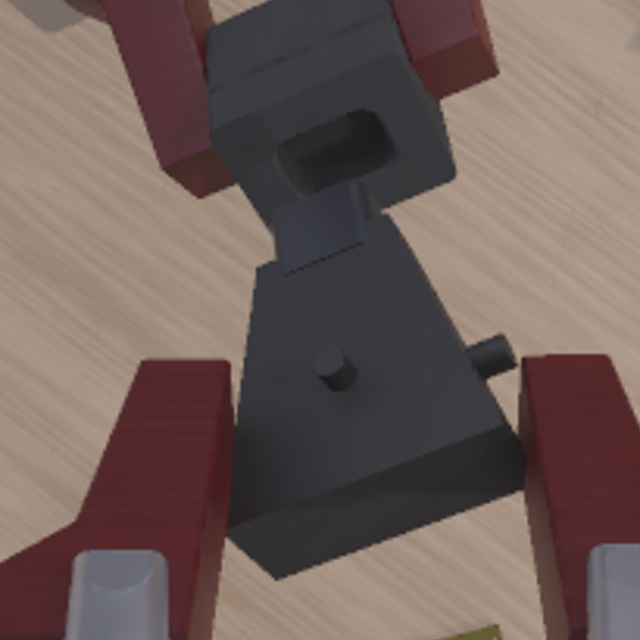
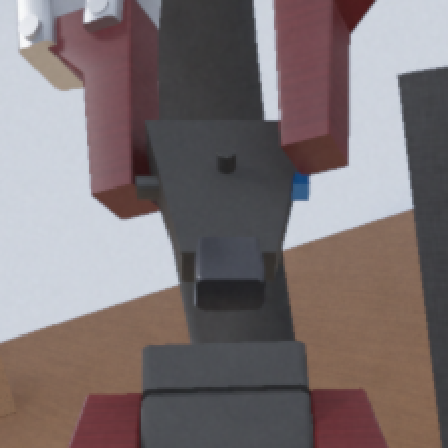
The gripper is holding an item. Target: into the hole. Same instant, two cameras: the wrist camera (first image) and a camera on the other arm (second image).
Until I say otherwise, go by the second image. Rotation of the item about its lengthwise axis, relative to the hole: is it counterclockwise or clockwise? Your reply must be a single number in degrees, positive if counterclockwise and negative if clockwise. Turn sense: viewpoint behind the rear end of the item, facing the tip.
1
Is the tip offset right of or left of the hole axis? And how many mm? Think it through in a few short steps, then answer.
Tip at (229, 295), hole at (224, 378)
Gap along the axis ≈ 13.5 mm
Pushed straight in, it lands at (232, 368)
Its miss has a component of 8.5 px right
Scale that way ≈ 6.57 px/mm
Offset = 8.5 / 6.57 = 1.3 mm
=> Right, 1.3 mm
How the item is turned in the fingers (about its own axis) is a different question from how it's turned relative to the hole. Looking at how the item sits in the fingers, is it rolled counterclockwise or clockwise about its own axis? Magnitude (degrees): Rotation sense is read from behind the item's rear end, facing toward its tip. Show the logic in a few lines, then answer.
Across its tip, its midline runs from (195, 295) to (263, 294)
Square in the fingers, that would run from (198, 304) to (261, 284)
So it's rolled about 23° counterclockwise
=> Counterclockwise, 23 deg
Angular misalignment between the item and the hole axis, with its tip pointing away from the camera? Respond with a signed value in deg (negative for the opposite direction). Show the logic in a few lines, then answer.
Tip at (229, 295)
30 mm back along its center line: (225, 175)
If it were straight, that would be at (223, 152)
The difference has a component of 20.7 px away from the camera
At about 4.1 px/mm, that's 20.7 / 4.1 = 5.0 mm
Its rear end leans asin(5.0 / 30) = 10° that way, so its tip points towards the camera
=> -10
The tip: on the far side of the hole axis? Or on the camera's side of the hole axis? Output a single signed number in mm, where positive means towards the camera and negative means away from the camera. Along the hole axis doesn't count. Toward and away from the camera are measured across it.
2.8
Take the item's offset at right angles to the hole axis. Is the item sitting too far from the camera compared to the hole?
No
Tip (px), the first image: (325, 213)
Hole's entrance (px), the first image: (336, 156)
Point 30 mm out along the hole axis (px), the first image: (360, 326)
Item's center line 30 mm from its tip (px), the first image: (369, 436)
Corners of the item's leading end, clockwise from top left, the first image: (266, 213), (357, 174), (382, 213), (295, 250)
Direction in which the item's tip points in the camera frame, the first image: [-0.17, -0.79, 0.59]
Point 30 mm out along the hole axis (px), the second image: (219, 224)
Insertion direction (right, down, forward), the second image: [0.05, 0.88, -0.47]
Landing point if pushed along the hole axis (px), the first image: (316, 142)
